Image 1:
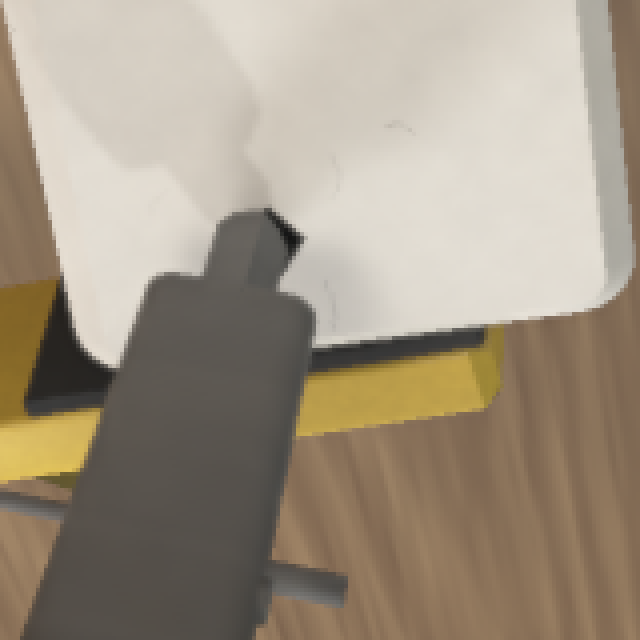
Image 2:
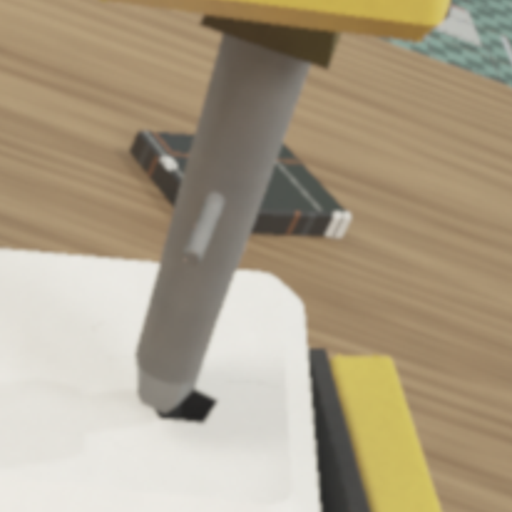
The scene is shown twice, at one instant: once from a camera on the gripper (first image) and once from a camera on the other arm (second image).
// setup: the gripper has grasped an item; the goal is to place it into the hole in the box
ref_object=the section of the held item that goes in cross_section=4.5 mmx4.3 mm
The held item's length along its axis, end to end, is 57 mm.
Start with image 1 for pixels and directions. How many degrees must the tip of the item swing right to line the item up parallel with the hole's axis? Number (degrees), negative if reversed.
-14.1

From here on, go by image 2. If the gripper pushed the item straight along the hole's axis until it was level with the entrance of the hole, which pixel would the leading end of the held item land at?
[157, 403]

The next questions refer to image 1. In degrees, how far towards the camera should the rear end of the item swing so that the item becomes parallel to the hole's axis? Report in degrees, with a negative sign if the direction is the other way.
10.8

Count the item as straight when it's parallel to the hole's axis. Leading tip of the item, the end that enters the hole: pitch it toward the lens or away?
Away

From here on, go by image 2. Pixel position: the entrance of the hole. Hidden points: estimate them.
[182, 403]

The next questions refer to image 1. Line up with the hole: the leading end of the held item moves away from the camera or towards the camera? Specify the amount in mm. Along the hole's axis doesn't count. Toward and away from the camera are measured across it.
away, 2 mm

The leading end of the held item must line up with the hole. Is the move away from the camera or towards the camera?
away

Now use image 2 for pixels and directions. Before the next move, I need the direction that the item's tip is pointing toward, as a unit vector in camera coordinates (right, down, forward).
[-0.14, 0.79, 0.59]

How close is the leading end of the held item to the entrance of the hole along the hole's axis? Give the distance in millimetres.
1 mm

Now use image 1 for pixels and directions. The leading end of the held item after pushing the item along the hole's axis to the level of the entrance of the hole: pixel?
[253, 220]

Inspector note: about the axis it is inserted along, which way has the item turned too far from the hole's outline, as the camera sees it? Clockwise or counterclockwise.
clockwise

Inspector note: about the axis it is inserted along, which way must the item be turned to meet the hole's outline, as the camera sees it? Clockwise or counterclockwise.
counterclockwise

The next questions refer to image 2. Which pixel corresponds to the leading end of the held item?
[158, 396]

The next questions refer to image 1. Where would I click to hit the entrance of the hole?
[261, 244]

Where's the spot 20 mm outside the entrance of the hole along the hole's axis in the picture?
[278, 446]

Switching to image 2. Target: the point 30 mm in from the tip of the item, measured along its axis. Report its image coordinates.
[261, 73]

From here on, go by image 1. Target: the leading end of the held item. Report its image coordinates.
[253, 225]

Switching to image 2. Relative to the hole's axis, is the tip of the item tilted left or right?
left

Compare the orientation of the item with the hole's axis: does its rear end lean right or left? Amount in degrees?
right, 9.4 degrees
